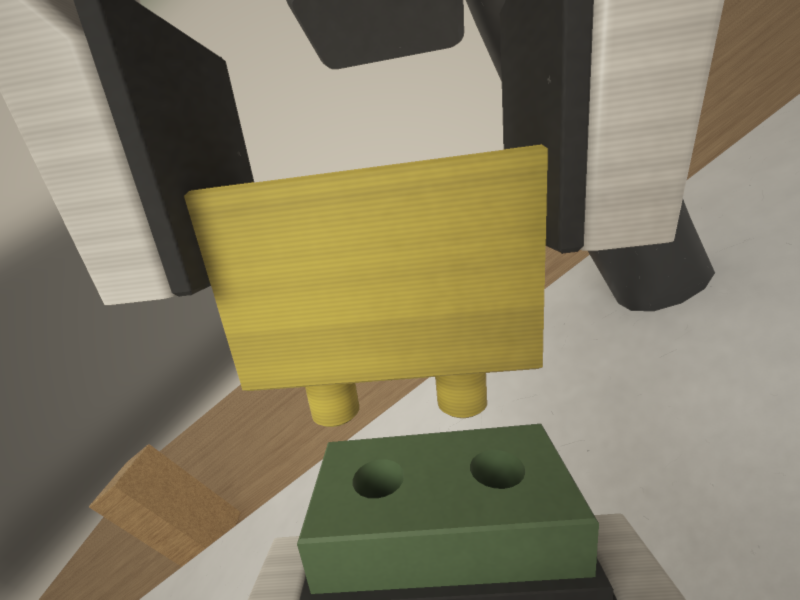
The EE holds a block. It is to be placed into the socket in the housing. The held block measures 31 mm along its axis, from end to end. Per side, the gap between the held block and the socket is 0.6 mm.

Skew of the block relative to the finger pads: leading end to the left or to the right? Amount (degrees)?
0 degrees

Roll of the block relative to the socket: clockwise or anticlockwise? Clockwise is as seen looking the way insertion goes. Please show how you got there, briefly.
Across its leading end, its midline runs from (314, 416) to (486, 404)
Matched to the socket, that would run from (314, 417) to (485, 402)
So it's rolled about 2° clockwise
Answer: clockwise

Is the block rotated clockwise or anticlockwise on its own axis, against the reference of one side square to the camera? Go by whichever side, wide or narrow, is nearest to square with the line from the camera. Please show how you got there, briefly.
Across its leading end, its midline runs from (314, 416) to (486, 404)
Square to the camera, that would run from (312, 422) to (483, 398)
So it's rolled about 7° clockwise
Answer: clockwise

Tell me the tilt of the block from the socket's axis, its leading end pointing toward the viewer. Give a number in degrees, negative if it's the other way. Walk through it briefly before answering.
Leading end at (398, 410)
30 mm back along its center line: (367, 179)
If it were straight, that would be at (365, 180)
The difference has a component of 0.3 px toward the viewer
At about 0.54 px/mm, that's 0.3 / 0.54 = 0.6 mm
Its tail end leans asin(0.6 / 30) = 1° that way, so its leading end points away from the viewer
Answer: -1

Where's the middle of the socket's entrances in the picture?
(437, 472)

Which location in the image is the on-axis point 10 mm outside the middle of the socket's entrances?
(430, 415)

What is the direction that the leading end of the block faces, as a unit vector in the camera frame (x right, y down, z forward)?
[0.12, 0.93, 0.34]
